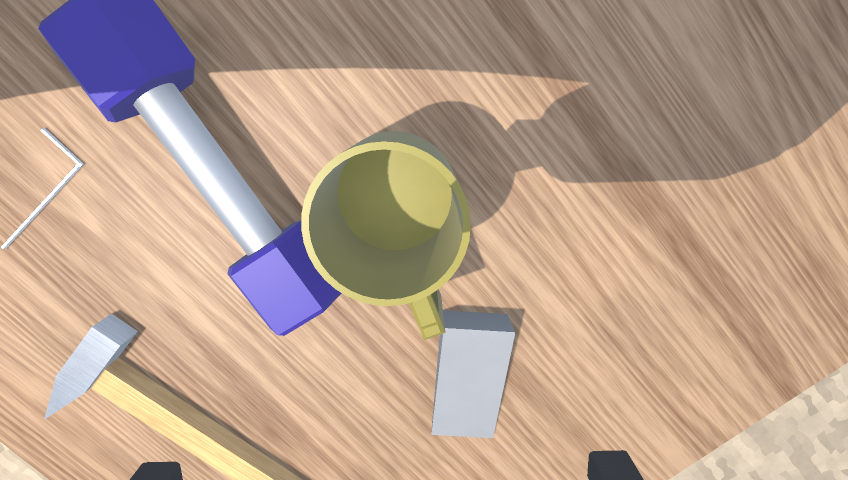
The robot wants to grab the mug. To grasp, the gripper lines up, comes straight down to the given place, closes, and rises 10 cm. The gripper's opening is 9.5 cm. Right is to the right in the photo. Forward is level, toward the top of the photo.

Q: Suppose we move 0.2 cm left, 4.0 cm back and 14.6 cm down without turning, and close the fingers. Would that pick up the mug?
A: No.

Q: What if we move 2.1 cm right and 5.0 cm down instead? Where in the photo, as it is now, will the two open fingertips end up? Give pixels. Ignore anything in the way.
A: (314, 365) and (599, 358)

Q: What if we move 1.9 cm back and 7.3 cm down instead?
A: (276, 379) and (521, 373)

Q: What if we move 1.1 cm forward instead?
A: (176, 432) and (591, 421)

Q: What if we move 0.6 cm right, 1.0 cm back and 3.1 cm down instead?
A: (254, 426) and (569, 418)
